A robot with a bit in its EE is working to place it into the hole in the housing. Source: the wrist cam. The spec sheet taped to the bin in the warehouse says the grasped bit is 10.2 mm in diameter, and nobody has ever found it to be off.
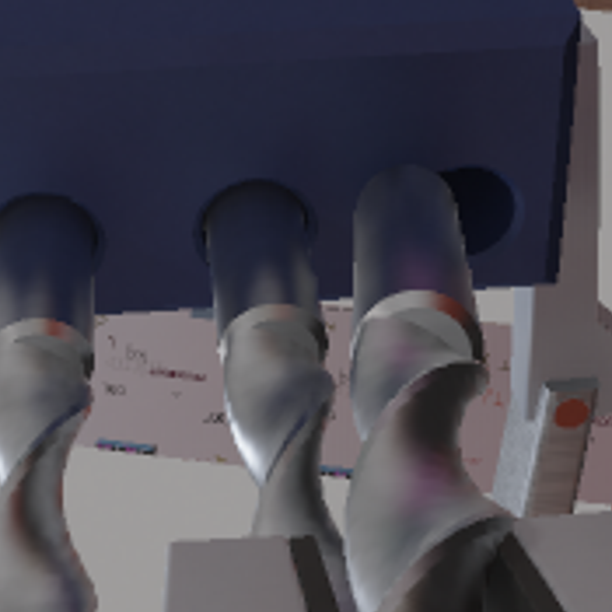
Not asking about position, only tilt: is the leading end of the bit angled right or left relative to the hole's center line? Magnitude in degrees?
Right, 2°
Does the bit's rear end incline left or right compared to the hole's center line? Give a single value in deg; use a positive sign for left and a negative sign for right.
2
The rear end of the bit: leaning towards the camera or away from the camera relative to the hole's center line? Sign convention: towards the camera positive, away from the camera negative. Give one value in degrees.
21
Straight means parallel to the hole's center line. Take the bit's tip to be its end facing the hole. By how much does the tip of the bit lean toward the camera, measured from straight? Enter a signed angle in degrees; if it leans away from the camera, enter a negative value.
-21°
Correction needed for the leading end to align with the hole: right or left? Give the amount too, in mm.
Right, 5.6 mm
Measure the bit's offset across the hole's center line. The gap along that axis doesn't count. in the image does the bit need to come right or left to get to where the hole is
right
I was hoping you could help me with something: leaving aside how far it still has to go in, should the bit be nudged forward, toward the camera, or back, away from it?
back
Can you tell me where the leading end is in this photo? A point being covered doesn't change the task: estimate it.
(405, 211)
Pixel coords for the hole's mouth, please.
(464, 217)
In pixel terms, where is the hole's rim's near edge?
(451, 175)
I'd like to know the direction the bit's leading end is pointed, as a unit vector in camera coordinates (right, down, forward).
[0.12, -0.21, 0.97]
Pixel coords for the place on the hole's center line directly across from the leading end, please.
(467, 227)
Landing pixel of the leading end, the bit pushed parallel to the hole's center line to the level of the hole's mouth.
(403, 201)
